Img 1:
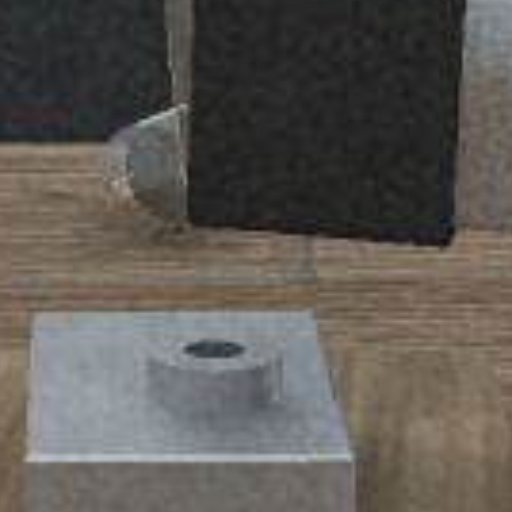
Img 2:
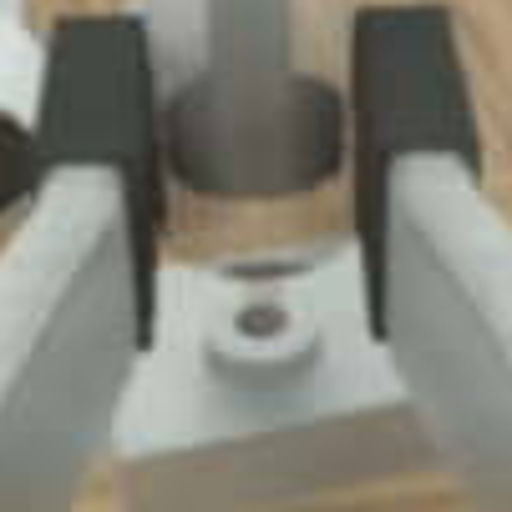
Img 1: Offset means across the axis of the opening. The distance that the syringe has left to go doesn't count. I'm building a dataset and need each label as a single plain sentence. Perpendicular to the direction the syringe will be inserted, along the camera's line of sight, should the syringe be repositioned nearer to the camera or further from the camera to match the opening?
It should be repositioned further from the camera.

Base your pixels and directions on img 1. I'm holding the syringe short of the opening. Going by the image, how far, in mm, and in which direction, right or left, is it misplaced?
8.5 mm, right

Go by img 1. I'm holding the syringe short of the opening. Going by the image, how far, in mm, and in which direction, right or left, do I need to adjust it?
8.5 mm, left

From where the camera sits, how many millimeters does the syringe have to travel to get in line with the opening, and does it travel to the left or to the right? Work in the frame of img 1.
8.5 mm, to the left
